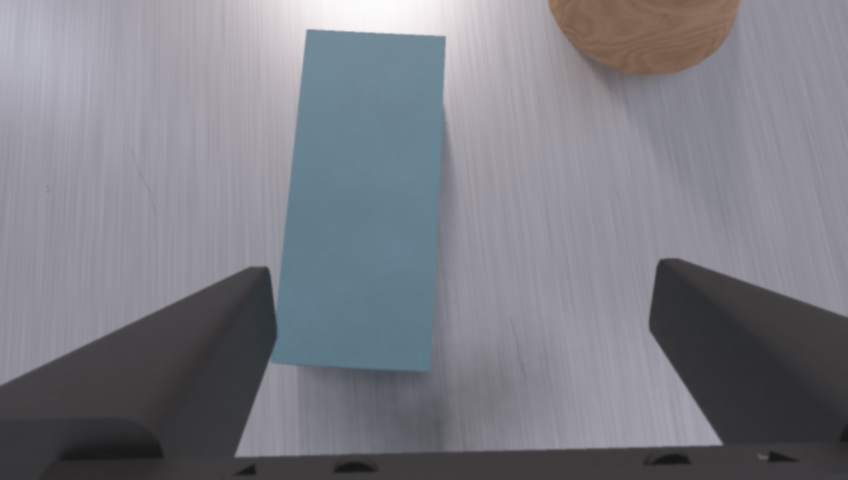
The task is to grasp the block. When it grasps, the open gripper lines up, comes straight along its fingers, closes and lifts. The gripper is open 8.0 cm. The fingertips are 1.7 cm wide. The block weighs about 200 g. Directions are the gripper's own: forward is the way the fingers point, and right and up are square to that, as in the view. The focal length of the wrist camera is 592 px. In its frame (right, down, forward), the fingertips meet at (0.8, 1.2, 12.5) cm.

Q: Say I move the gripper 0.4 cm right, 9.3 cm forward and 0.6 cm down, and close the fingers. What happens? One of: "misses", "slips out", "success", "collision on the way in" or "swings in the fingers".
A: collision on the way in

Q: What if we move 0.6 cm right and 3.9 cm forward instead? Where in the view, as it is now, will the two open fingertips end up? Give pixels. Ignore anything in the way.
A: (328, 233) and (620, 228)
